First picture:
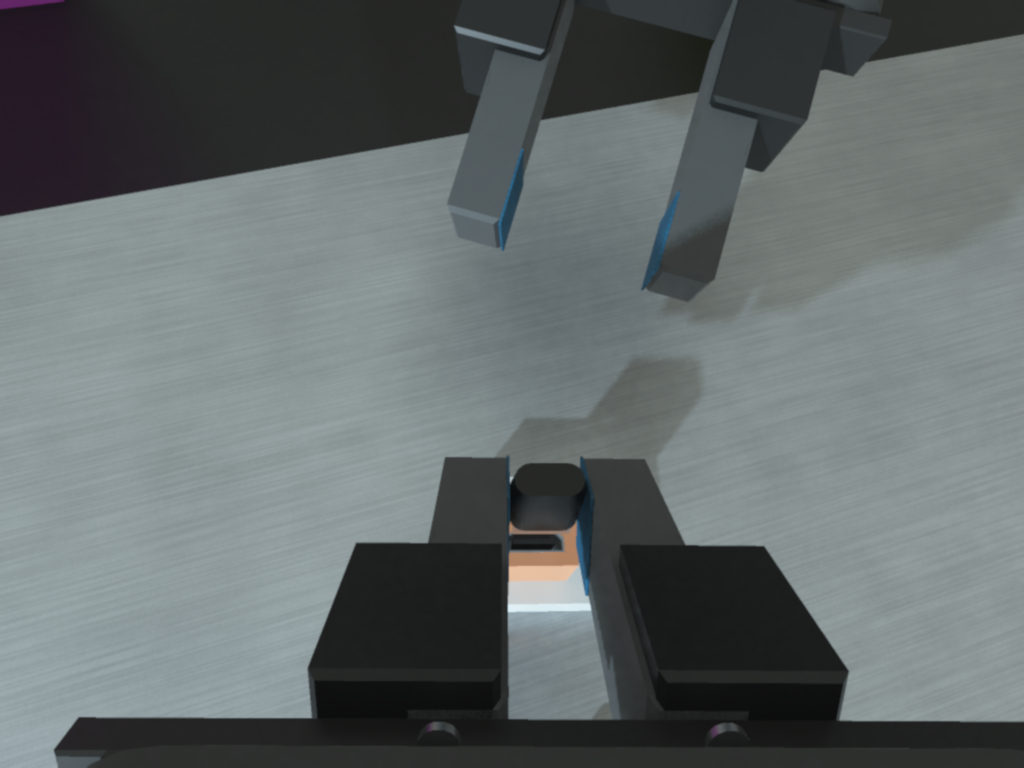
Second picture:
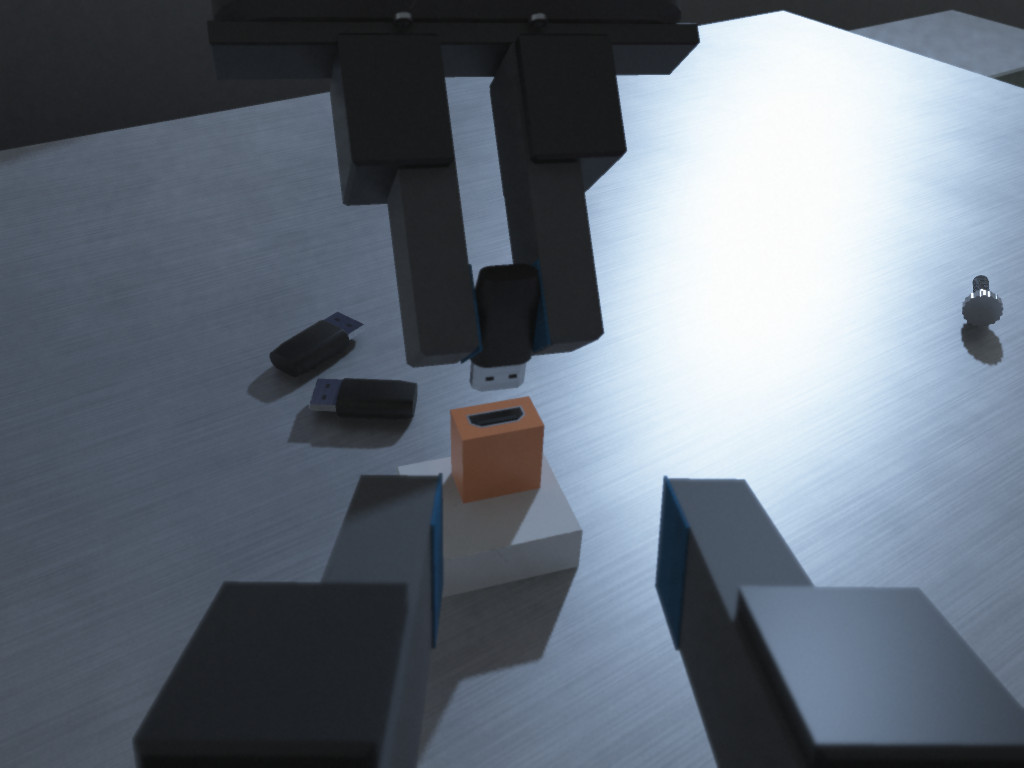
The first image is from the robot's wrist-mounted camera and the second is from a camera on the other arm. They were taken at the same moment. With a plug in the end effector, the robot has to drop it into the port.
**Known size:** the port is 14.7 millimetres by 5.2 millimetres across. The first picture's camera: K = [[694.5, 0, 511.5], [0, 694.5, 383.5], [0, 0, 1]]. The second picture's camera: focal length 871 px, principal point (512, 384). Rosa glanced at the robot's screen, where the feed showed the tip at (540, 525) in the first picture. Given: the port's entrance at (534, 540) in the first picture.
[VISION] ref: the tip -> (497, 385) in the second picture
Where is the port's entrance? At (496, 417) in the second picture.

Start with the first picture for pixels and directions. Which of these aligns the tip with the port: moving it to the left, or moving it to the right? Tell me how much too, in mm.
left, 0.3 mm

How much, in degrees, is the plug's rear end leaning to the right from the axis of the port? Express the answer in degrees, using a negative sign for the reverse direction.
-3

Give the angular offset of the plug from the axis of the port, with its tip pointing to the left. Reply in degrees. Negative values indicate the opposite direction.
-3

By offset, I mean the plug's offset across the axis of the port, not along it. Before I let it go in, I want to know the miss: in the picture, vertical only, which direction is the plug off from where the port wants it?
Up

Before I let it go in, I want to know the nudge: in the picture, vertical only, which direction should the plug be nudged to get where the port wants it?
Down

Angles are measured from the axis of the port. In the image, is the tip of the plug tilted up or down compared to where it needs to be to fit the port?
down

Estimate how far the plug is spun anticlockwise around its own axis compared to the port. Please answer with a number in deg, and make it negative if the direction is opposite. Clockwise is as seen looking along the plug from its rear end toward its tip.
-1
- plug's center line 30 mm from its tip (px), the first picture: (548, 485)
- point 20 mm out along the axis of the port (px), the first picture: (543, 521)
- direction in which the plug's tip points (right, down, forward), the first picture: [-0.02, 0.46, 0.89]
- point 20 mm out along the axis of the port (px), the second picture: (498, 357)
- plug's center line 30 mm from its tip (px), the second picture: (507, 287)
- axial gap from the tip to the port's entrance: 12.0 mm
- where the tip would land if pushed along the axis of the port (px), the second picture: (496, 420)
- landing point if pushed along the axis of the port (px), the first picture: (535, 536)

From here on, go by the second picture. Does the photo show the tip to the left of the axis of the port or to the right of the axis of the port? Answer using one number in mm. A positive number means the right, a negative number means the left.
0.0
